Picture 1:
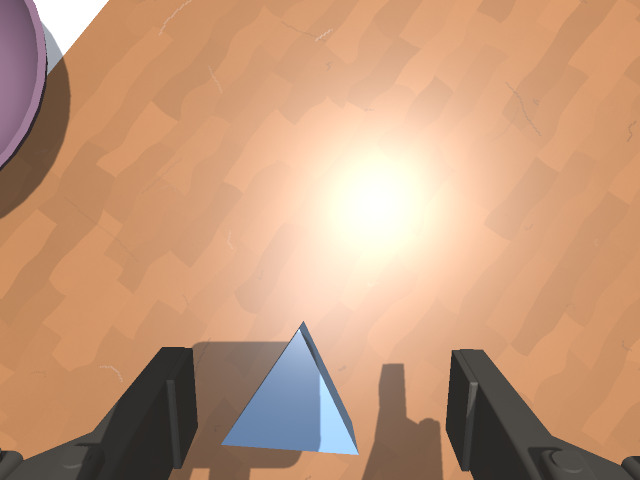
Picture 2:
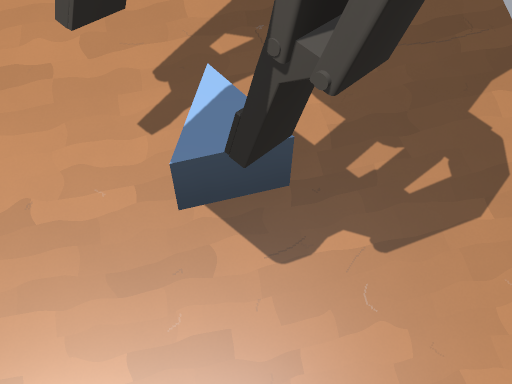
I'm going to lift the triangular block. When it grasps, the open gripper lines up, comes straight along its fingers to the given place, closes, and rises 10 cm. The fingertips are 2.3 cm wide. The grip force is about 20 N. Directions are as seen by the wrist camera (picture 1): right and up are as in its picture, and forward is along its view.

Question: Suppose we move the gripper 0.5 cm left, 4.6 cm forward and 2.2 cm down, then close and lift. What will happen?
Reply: It's held firmly, and lifts cleanly.
